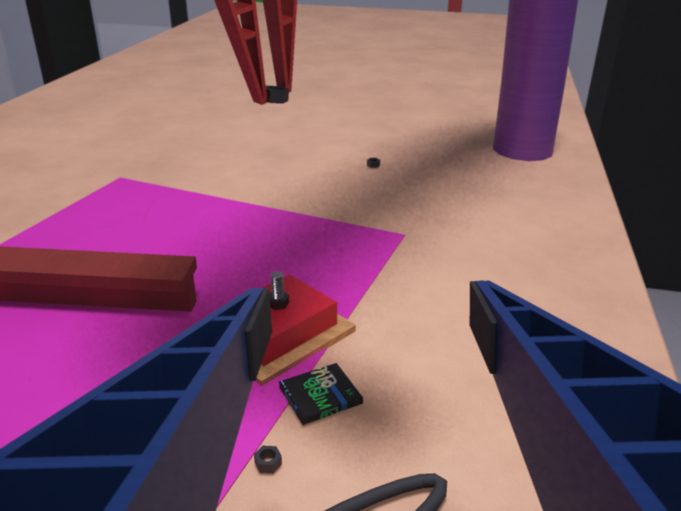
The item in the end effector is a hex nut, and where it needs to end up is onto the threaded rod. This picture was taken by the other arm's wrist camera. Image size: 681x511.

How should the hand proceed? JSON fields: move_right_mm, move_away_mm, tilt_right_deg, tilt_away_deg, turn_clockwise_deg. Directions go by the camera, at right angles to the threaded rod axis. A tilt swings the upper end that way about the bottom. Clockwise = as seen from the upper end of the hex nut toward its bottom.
{"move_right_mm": -2.6, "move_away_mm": 12.0, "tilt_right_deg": -6, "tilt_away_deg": -5, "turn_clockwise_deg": 0}
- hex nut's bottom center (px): (274, 100)
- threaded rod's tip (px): (276, 274)
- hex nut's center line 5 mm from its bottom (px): (275, 88)
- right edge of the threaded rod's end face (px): (282, 273)
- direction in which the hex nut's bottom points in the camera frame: [-0.11, 0.91, 0.41]
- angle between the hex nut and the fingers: 17°
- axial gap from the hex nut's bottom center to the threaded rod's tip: 89.1 mm
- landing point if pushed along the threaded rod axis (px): (282, 287)
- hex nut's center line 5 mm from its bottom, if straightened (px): (274, 88)
